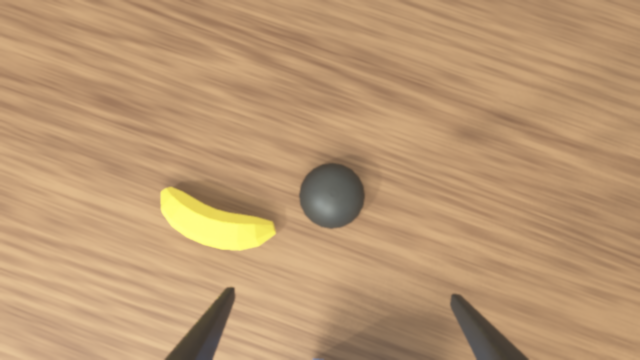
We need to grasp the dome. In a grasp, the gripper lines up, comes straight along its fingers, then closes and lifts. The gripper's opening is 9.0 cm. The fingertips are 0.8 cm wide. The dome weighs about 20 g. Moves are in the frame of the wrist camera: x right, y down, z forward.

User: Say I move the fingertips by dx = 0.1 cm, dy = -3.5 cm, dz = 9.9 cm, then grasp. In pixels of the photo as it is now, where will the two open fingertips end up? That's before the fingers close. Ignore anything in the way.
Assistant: [271, 197] and [397, 200]

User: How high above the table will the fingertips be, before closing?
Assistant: 1.9 cm

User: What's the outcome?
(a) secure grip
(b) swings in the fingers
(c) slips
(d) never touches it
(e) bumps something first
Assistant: c
